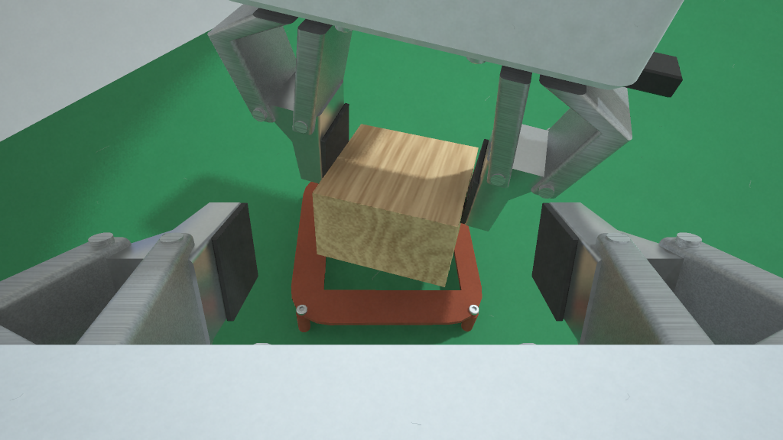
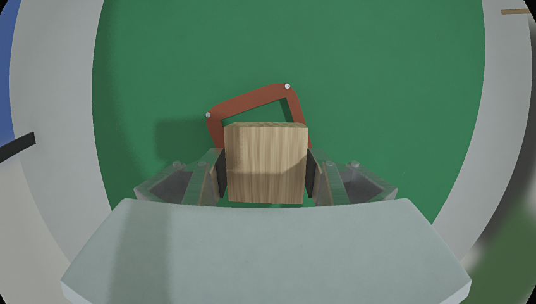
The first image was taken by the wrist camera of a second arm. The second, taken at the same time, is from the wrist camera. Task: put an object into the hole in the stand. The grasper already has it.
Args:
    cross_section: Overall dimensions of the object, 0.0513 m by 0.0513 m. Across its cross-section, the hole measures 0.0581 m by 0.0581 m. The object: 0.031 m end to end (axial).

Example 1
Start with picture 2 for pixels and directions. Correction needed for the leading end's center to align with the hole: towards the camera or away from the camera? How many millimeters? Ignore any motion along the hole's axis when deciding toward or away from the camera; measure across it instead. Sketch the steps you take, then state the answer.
Picture 2: leading end at (268, 154), hole at (263, 140)
Picture 1: leading end at (397, 227), hole at (390, 236)
Let g be the gap along the axis, d the offset away from picture 2's camera, and s the offset to the right in picture 2
s ≈ 4.0 mm
In picture 2 it looks 10.8 mm out along the axis: 0.3 g + 0.95 d - 0.04 s = 10.8
In picture 1 it looks 4.1 mm out along the axis: 0.64 g - 0.75 d - 0.19 s = 4.1
Solving: g = 15.4 mm, d = 6.7 mm
=> 6.7 mm towards
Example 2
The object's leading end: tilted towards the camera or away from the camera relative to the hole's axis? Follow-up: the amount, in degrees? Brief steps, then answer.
If it were straight, the object would be seen about 22° from end-on
It's seen about 16° from end-on
Its tail end leans 22 - 16 = 6° towards the camera, so its leading end points away from the camera
=> 6 deg away
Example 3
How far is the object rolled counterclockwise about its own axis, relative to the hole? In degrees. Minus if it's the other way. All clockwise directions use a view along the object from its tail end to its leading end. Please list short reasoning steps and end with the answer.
Across its leading end, its midline runs from (236, 153) to (300, 155)
Matched to the hole, that would run from (238, 163) to (299, 144)
So it's rolled about 19° clockwise
=> -19
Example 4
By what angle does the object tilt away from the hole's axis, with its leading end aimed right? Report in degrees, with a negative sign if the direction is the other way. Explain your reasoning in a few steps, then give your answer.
Leading end at (268, 154)
30 mm back along its center line: (265, 167)
If it were straight, that would be at (267, 172)
The difference has a component of 2.6 px left
At about 1.57 px/mm, that's 2.6 / 1.57 = 1.7 mm
Its tail end leans asin(1.7 / 30) = 3° that way, so its leading end points right
=> 3
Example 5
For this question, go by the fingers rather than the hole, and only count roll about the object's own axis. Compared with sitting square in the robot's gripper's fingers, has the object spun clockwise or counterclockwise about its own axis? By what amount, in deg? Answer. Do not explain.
0 deg
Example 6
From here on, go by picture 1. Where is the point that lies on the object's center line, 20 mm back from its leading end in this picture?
(400, 190)
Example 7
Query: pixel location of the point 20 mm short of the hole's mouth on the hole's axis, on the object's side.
(394, 207)
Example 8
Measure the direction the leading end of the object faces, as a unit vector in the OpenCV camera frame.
[-0.07, 0.75, 0.66]
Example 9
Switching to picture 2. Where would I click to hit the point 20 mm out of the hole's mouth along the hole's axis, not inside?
(263, 148)
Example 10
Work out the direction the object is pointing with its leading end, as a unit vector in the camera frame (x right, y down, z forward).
[0.07, -0.26, 0.96]
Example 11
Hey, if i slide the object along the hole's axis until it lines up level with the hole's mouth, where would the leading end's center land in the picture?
(268, 148)
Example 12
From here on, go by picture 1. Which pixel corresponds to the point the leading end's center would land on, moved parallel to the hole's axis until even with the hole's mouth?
(394, 249)
